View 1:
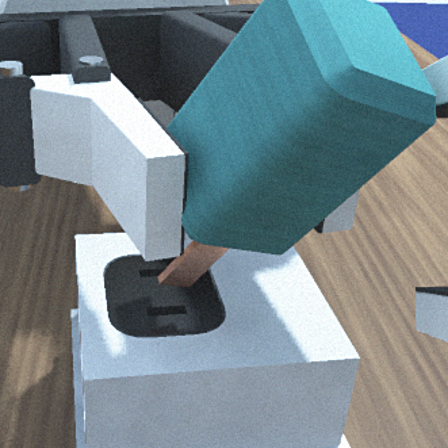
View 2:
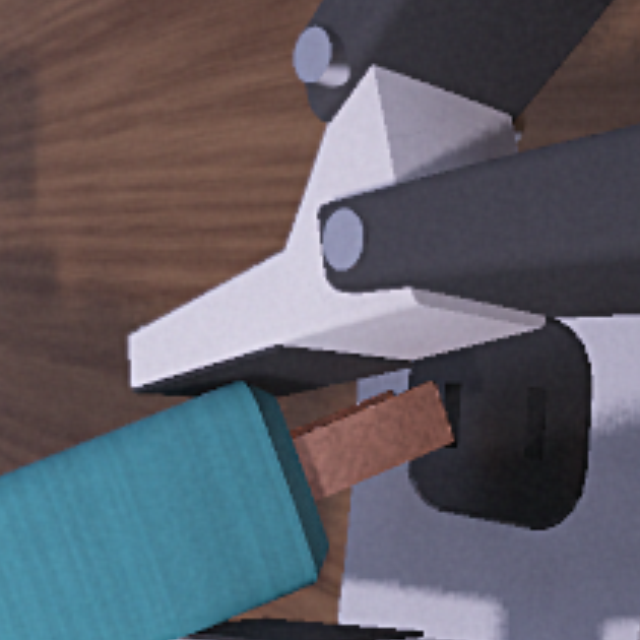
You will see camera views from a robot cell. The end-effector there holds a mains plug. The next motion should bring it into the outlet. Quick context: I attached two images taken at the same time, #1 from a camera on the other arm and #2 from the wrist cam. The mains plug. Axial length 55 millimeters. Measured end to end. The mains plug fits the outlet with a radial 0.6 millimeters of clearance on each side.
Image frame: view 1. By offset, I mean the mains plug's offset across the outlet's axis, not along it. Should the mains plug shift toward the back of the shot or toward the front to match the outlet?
Toward the back
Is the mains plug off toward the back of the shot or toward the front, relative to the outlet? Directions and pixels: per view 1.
Toward the front
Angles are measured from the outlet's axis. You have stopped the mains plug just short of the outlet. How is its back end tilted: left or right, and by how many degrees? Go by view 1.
Right, 28°
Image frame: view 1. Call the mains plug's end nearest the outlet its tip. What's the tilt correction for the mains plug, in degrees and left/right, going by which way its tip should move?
28° right
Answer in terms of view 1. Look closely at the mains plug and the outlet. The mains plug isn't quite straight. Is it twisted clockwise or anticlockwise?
anticlockwise
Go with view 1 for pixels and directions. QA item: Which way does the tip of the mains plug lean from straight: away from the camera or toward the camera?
The tip leans 20° away from the camera.
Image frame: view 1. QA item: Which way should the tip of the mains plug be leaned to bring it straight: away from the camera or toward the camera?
The tip should be leaned 20° toward the camera.
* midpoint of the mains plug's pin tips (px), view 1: [165, 253]
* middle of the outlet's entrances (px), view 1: [162, 290]
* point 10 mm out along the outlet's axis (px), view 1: [163, 247]
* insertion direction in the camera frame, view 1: [-0.03, 0.88, 0.48]
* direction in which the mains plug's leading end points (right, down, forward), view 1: [-0.49, 0.57, 0.66]
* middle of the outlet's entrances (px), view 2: [492, 418]
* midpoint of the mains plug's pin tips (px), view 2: [421, 413]
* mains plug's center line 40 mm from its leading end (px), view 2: [81, 552]
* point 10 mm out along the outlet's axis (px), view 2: [436, 413]
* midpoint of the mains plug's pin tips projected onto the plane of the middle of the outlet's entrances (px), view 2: [478, 418]
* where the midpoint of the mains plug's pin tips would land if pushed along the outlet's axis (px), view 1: [164, 297]
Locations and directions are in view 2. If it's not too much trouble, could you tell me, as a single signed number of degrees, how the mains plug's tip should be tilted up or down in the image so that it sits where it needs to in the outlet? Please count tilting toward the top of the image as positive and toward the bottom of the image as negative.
-25°
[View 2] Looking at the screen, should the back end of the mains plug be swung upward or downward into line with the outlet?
upward
